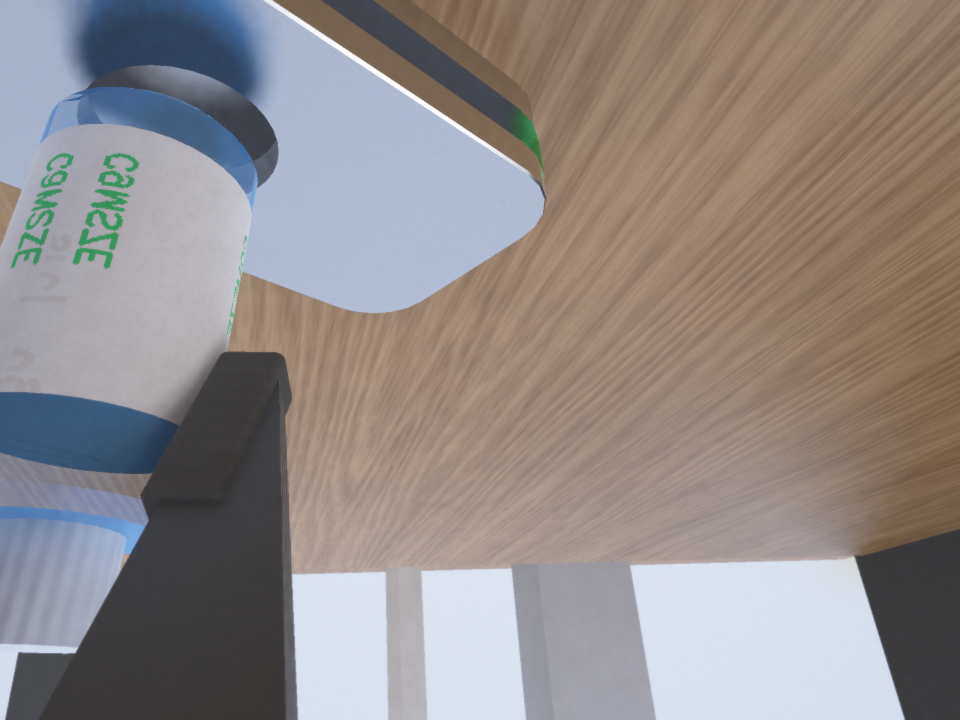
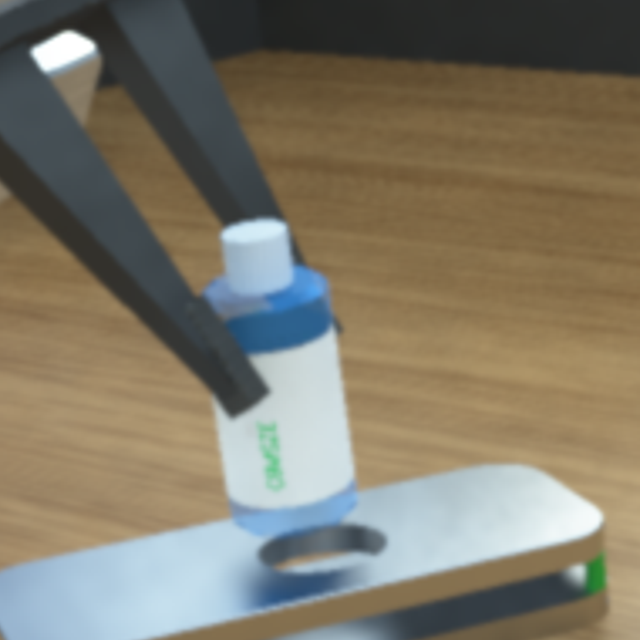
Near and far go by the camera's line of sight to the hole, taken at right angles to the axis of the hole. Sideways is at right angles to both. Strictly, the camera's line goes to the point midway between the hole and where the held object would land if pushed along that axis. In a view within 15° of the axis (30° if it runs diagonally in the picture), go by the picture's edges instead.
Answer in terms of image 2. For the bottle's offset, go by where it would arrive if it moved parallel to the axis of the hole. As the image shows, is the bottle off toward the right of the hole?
No

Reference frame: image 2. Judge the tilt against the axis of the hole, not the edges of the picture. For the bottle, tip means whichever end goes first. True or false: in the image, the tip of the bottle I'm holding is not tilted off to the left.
True

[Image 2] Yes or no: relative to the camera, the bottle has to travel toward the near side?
Yes

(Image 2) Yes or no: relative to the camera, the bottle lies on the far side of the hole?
Yes

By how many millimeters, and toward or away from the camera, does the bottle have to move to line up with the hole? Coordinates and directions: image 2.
2.5 mm toward the camera.

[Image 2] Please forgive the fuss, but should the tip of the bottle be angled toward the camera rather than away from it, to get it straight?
Yes

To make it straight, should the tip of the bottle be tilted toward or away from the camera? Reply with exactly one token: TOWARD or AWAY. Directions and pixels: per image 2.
TOWARD

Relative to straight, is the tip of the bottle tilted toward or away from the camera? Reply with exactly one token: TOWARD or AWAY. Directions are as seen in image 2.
AWAY
